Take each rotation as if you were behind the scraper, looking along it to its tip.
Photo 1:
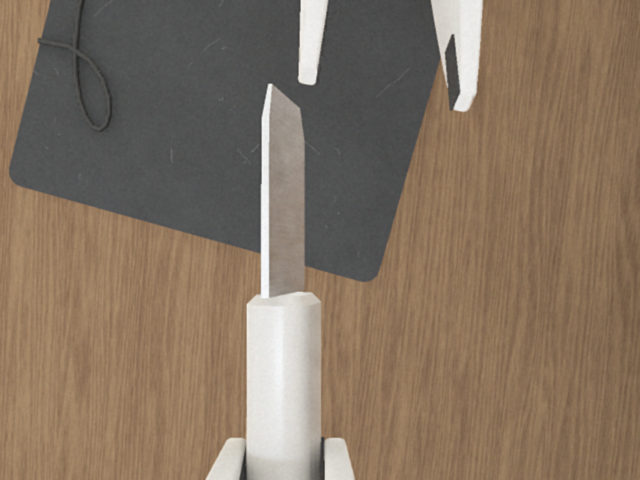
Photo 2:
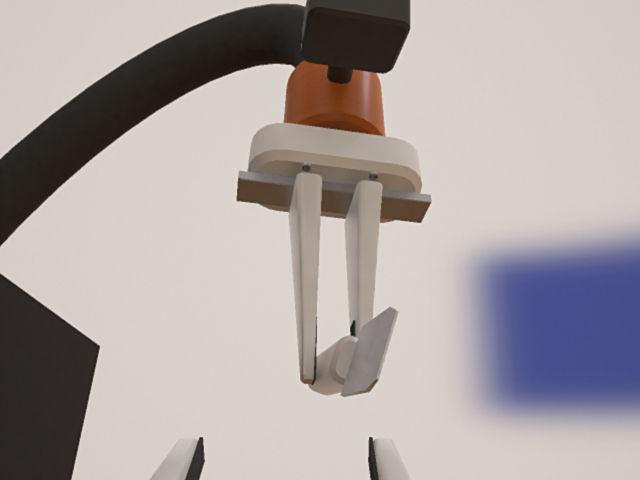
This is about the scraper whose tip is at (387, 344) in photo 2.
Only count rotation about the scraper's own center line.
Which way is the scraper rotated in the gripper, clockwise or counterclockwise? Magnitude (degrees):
15° counterclockwise
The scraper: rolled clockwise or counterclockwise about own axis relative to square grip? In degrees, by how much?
15° counterclockwise
